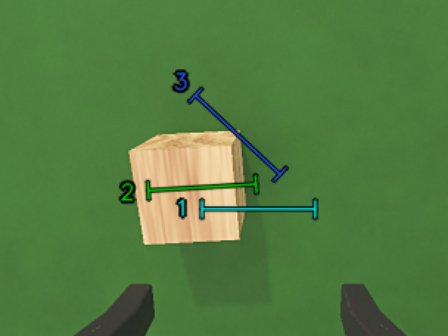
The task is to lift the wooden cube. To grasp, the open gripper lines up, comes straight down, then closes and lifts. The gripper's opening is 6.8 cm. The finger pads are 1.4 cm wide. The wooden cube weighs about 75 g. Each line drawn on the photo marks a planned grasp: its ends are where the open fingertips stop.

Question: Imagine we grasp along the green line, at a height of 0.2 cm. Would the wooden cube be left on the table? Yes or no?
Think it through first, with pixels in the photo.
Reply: Open fingertips: (148, 190) and (256, 184)
Way in: clear.
The fingers overlap it by 4.8 cm from their tips.
Width at the pads: 4.9 cm
Once gripped, the pads press on it head-on.
Weight: about 75 g
Center of mass: (195, 183), 0.9 cm horizontally from the middle of where it's gripped
The pads can hold that.
Answer: No
